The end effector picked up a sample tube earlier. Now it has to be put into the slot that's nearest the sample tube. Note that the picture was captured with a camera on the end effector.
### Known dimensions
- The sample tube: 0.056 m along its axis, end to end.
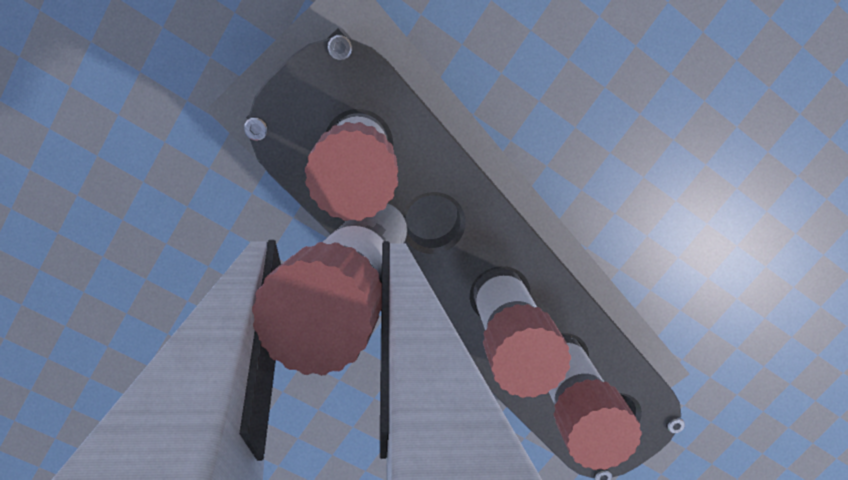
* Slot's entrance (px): [433, 223]
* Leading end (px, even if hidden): [379, 228]
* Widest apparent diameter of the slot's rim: 56 px
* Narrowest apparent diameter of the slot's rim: 53 px
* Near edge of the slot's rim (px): [430, 196]
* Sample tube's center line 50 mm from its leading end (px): [322, 304]
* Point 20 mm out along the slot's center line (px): [441, 254]
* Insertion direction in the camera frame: [-0.07, -0.33, 0.94]
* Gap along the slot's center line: 4.9 mm
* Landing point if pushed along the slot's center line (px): [379, 222]
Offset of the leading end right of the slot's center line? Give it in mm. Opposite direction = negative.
-12.2
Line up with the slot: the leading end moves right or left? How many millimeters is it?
Right, 12.2 mm
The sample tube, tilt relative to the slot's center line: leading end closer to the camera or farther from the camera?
Farther
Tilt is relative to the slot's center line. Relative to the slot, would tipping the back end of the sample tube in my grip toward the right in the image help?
Yes
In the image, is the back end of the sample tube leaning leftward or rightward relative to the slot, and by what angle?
Leftward, 7.6°
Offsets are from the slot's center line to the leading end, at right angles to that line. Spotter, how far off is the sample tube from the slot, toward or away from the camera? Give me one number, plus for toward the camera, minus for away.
+2.1 mm
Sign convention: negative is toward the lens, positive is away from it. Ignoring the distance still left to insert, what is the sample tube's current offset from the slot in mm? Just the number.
-2.1
